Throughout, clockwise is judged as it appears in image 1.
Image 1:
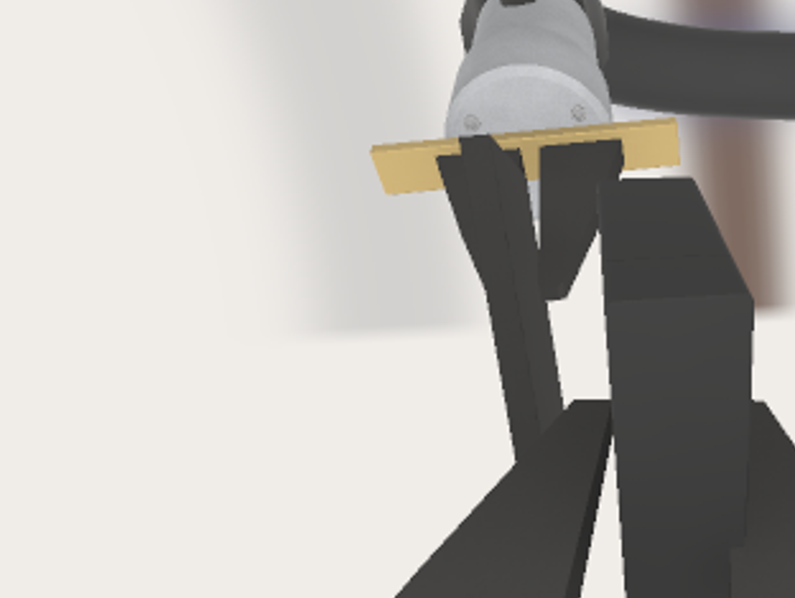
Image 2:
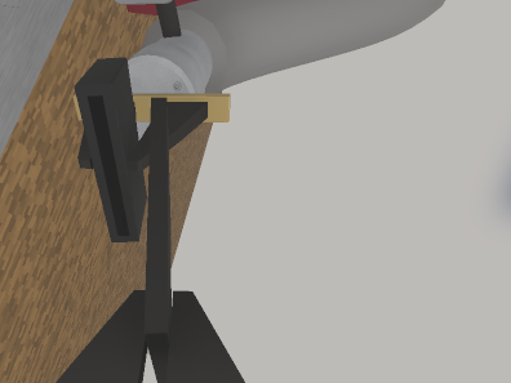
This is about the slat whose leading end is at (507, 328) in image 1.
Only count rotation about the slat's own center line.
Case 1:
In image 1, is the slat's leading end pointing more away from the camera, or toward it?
toward
